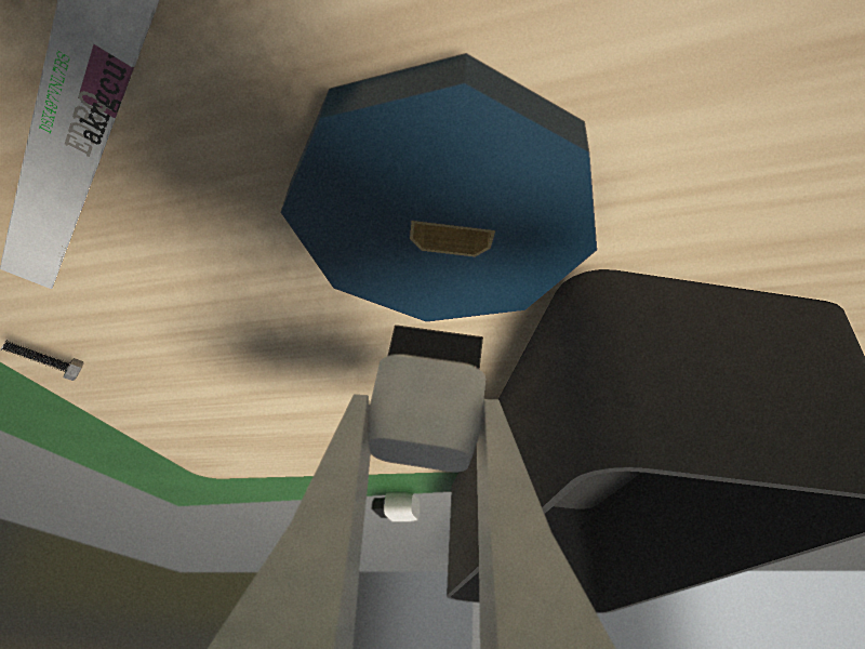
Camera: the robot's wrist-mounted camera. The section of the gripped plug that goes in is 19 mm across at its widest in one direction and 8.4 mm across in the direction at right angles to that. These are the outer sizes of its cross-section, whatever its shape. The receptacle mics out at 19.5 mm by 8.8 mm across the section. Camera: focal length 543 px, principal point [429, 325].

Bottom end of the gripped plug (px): [438, 340]
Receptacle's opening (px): [450, 240]
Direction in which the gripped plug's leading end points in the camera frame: [0.15, -0.82, 0.56]
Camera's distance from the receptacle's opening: 14.1 cm
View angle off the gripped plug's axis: 57 deg
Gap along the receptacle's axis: 33 mm
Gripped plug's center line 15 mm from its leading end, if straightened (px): [433, 402]
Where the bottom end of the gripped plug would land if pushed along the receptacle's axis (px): [445, 232]
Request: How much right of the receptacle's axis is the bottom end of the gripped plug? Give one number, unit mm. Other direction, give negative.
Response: -1
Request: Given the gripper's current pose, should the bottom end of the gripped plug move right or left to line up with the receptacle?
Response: Right
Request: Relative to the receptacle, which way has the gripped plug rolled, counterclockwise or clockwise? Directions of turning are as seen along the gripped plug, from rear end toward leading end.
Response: Counterclockwise
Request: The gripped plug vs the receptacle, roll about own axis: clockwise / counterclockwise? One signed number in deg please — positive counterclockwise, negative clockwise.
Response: +4
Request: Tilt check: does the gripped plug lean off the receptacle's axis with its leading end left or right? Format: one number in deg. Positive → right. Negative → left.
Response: +5
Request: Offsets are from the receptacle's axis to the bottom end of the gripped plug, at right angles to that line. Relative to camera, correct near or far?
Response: Far
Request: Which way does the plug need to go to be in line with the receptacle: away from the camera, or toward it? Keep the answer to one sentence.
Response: It needs to go away from the camera.
